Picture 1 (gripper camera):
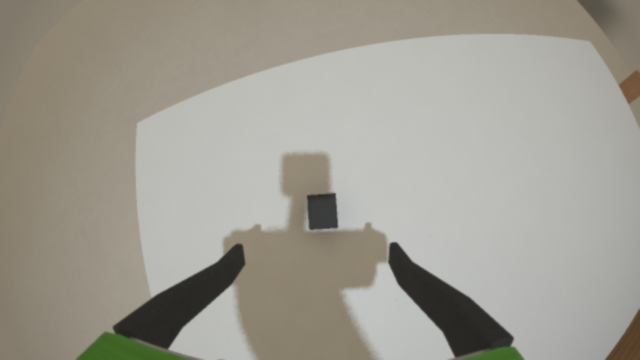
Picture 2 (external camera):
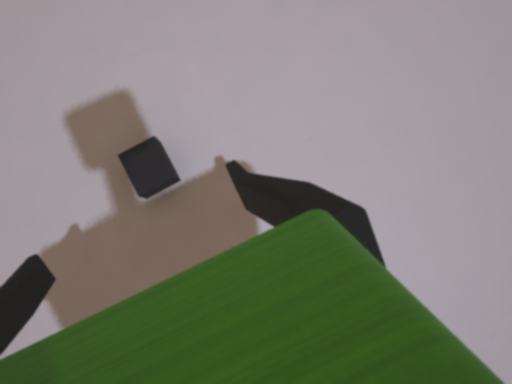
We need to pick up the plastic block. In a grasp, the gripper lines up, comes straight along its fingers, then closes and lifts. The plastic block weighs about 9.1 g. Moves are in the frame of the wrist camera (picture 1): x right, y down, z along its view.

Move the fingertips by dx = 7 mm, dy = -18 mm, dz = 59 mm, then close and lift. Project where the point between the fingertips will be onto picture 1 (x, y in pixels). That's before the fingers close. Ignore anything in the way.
(324, 213)

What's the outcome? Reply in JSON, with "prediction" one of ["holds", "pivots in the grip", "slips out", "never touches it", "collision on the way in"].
{"prediction": "holds"}
